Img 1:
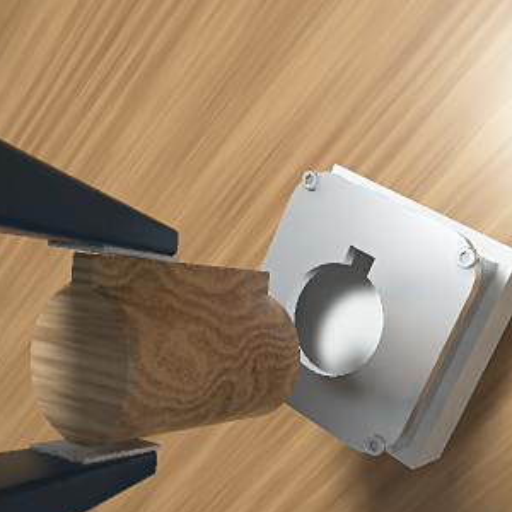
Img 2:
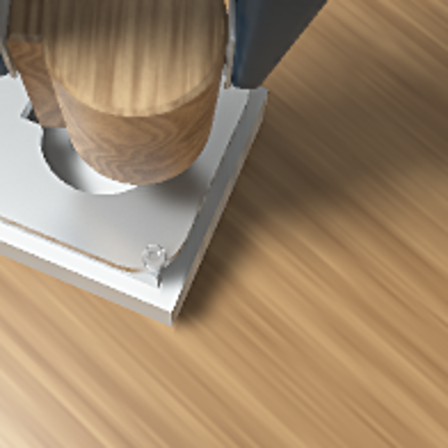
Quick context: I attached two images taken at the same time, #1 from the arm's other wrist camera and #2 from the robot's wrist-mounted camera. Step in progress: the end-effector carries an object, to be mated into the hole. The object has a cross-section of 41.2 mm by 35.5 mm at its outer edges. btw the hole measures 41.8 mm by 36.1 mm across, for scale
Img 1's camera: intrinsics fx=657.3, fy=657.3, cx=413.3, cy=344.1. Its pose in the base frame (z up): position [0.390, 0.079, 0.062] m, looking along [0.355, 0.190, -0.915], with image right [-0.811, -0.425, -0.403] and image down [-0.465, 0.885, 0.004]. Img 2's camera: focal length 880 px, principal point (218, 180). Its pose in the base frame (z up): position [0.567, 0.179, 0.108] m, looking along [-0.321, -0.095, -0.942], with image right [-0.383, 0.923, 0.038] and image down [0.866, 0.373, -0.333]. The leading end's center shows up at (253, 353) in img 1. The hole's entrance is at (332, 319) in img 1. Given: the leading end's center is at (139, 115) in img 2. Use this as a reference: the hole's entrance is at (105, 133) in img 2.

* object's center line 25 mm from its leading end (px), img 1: (183, 357)
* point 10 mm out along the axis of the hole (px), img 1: (315, 318)
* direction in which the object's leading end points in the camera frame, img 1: [0.48, -0.03, 0.87]
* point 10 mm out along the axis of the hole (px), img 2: (101, 118)
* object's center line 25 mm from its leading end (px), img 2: (137, 79)
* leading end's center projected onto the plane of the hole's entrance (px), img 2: (144, 158)
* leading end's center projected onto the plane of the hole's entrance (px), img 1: (309, 352)
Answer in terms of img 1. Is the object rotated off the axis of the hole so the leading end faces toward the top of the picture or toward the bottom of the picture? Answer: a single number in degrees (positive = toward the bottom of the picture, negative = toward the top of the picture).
-1
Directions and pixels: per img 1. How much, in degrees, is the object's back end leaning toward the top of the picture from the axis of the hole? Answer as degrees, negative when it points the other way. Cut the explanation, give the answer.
-1
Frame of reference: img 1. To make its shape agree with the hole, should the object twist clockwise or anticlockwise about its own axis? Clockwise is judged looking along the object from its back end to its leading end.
clockwise
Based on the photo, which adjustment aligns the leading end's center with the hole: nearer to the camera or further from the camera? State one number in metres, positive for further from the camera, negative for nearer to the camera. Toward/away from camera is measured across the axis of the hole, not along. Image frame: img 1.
-0.008
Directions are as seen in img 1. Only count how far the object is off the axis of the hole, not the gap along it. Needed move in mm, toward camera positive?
8 mm
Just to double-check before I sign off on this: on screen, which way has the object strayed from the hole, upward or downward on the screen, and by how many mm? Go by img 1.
Downward, 11 mm
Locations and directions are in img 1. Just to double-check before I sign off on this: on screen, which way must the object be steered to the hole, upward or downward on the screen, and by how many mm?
Upward, 11 mm
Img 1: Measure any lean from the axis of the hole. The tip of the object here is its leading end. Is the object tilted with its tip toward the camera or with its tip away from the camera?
It's tilted 5° with its tip toward the camera.
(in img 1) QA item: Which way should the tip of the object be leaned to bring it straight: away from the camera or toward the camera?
The tip should be leaned 5° away from the camera.
